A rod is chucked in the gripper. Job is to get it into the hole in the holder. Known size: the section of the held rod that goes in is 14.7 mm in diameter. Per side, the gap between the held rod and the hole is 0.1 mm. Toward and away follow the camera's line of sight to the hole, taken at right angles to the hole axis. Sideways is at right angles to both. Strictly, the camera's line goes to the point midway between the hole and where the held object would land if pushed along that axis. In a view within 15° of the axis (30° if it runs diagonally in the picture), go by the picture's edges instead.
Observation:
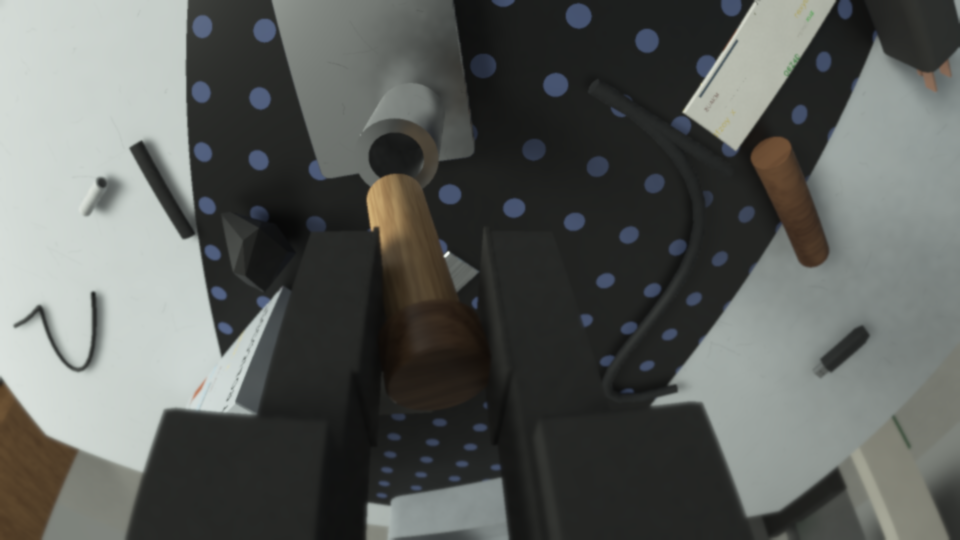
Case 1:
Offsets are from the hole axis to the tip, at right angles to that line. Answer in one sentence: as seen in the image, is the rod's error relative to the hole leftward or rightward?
Its error is rightward.
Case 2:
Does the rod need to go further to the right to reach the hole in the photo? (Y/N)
N
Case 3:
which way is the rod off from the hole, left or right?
right
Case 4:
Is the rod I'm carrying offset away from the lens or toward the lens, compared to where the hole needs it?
It's offset away from the lens.
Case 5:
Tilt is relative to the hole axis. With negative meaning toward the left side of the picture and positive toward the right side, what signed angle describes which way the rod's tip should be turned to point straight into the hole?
+16°
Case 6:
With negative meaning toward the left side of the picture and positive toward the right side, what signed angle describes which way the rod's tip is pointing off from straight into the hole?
-16°
